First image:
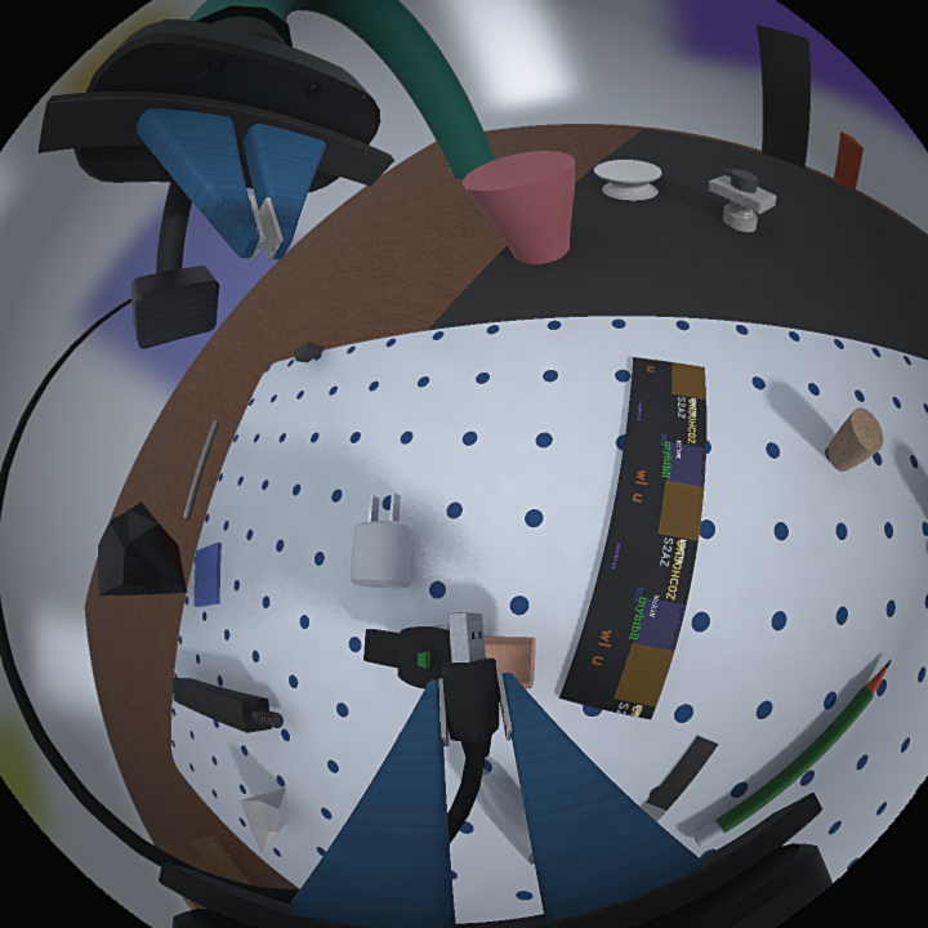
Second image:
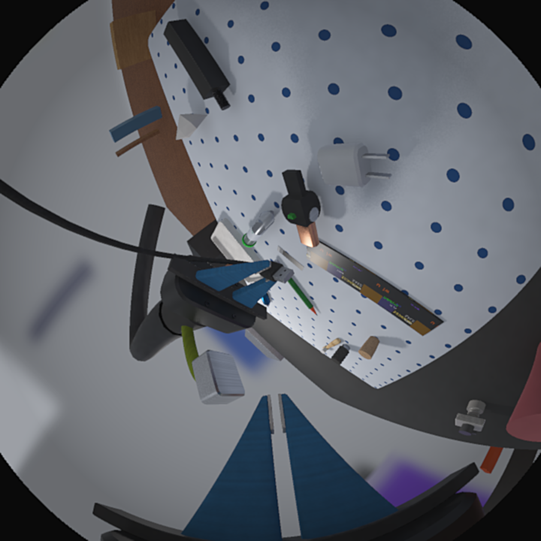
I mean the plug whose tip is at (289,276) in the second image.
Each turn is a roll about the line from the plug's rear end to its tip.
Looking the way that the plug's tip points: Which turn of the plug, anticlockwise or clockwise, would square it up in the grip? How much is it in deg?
clockwise, 20°

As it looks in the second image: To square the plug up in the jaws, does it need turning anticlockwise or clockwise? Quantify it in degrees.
anticlockwise, 20°

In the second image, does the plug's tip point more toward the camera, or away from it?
toward

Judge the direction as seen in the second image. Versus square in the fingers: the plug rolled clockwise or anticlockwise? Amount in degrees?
clockwise, 20°

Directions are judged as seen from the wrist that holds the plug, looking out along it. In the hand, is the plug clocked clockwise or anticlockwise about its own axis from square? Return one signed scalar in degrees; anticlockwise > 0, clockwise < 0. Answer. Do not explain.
20
